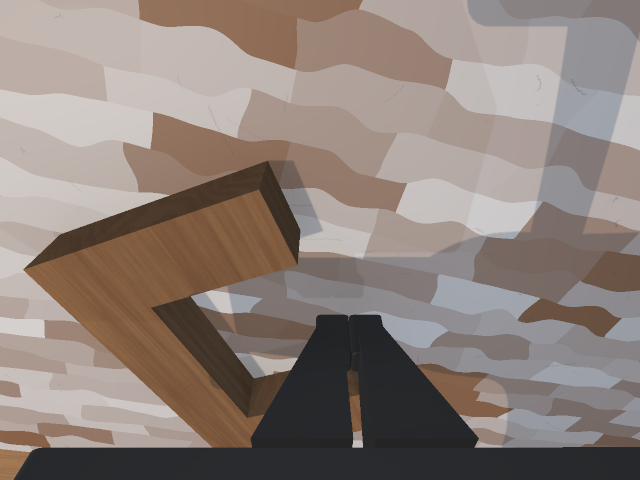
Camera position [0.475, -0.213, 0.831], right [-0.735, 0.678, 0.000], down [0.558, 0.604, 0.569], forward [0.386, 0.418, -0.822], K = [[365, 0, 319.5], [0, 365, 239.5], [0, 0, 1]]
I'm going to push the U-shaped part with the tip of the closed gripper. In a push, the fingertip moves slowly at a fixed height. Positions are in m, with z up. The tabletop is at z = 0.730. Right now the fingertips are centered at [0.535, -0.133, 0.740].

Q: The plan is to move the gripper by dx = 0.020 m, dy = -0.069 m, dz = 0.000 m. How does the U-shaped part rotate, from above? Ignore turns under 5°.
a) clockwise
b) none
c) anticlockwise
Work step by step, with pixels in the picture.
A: The push goes from [348, 323] to [150, 237].
In the picture, it goes mostly left.
The center of mass is at [221, 347].
The push's line passes above the center of mass.
Pushing left, above the center of mass, turns it counterclockwise.
Answer: c

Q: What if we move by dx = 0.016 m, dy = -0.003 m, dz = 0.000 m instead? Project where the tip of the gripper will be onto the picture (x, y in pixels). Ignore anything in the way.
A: [310, 338]

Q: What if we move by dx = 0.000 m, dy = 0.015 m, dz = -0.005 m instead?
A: [371, 333]

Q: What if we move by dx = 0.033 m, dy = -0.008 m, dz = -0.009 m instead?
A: [271, 333]
